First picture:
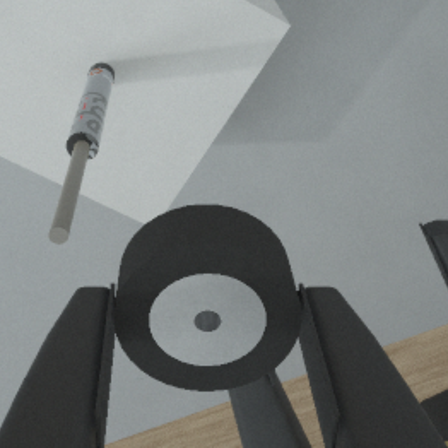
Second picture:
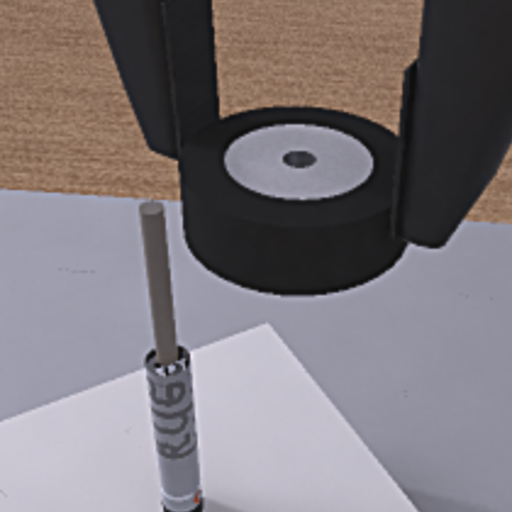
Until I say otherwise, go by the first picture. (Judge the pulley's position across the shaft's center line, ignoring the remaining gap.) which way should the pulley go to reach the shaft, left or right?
left
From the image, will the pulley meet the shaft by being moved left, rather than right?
Yes
